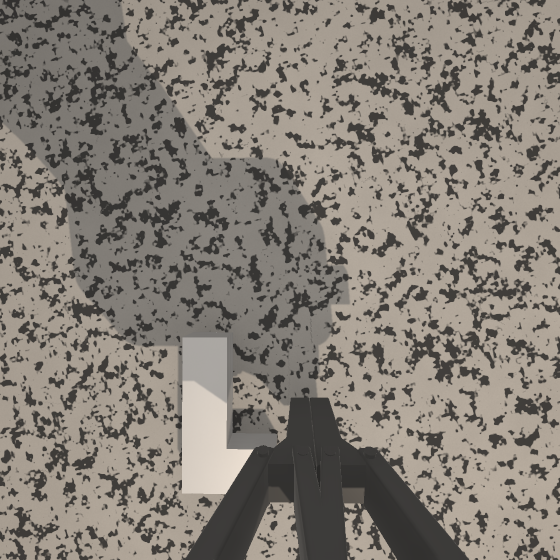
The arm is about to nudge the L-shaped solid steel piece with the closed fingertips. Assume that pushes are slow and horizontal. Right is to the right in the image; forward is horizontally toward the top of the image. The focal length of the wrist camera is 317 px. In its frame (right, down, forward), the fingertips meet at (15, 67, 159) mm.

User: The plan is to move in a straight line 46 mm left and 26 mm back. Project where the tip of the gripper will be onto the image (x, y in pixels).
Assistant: (217, 462)

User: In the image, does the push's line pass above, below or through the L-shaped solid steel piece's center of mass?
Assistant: Below it

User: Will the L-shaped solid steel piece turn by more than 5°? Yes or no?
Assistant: Yes

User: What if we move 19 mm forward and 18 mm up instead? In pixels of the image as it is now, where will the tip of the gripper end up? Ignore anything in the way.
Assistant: (312, 386)

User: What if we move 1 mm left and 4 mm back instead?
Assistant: (307, 420)
